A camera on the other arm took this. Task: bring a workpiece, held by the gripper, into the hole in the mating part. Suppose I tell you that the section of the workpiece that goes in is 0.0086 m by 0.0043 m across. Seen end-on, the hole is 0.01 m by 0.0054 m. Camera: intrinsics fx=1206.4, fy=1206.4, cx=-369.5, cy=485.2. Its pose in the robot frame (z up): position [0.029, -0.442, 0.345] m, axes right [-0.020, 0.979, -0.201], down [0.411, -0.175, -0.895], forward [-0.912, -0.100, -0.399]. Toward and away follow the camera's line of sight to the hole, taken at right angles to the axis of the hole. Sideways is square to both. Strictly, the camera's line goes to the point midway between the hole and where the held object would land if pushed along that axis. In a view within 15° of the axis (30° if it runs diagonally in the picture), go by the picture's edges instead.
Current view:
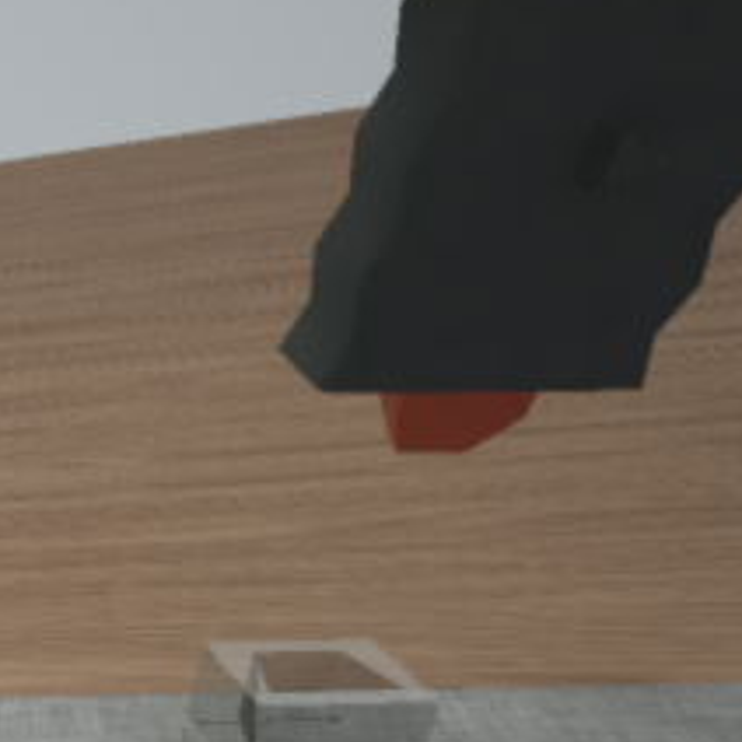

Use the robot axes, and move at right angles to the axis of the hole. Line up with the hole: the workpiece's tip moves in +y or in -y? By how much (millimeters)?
-y, 3 mm
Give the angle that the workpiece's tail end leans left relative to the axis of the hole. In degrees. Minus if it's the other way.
-7
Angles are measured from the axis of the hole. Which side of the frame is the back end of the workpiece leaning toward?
Right
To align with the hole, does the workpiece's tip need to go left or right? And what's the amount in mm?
left, 2 mm
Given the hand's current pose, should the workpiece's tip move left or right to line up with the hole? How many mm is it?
left, 2 mm
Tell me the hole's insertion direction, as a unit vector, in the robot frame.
[0.00, -0.20, -0.98]
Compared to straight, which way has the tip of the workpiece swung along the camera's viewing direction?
Away from the camera
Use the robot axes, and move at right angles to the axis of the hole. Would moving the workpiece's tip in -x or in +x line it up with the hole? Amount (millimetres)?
0 mm
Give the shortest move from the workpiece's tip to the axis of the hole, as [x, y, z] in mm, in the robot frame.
[-0.1, -2.6, 0.5]
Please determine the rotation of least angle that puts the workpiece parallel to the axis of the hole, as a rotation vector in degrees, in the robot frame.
[1, -10, 2]
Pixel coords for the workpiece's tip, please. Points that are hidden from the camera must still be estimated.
[420, 442]
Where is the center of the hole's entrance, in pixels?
[317, 670]
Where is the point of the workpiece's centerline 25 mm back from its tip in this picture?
[595, 60]
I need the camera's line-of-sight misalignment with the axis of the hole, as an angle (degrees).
62 degrees
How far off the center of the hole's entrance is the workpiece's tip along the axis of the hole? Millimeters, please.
18 mm
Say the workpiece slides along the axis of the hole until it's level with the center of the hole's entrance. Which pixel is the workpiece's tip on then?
[355, 672]
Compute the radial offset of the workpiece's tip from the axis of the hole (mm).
3 mm
